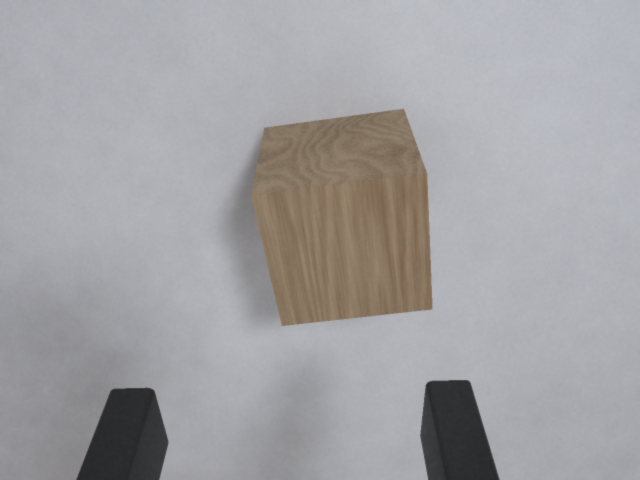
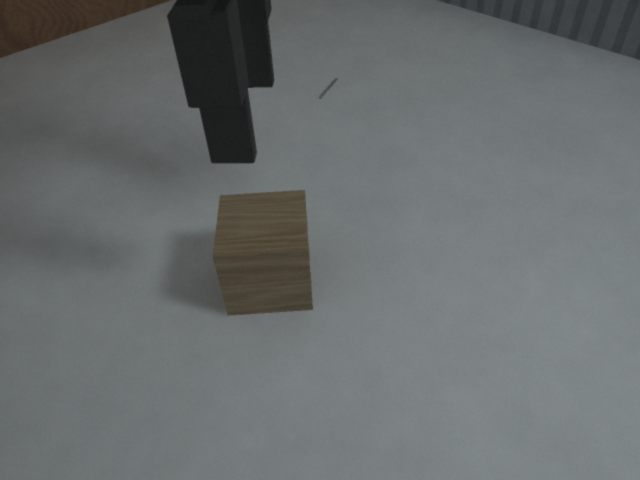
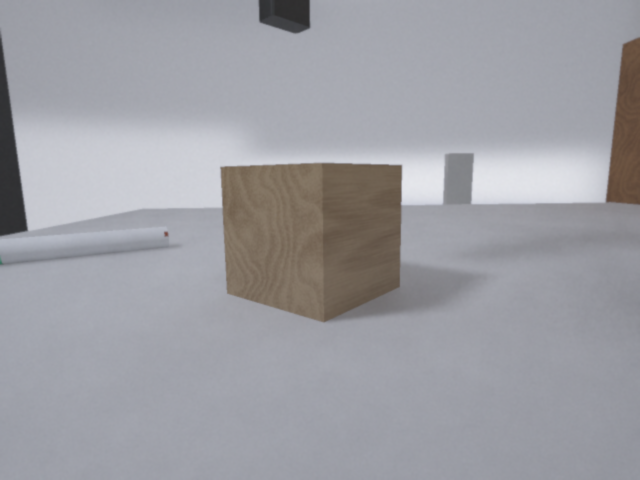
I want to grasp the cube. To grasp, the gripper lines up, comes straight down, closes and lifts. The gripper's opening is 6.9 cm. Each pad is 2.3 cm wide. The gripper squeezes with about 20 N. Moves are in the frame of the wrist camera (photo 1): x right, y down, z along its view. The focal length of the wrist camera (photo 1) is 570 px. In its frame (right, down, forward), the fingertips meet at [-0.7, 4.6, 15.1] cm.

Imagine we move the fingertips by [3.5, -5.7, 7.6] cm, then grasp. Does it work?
No

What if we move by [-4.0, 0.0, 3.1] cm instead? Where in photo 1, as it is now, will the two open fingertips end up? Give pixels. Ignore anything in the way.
[64, 386] and [279, 381]

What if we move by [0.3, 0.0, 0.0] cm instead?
[171, 417] and [432, 411]
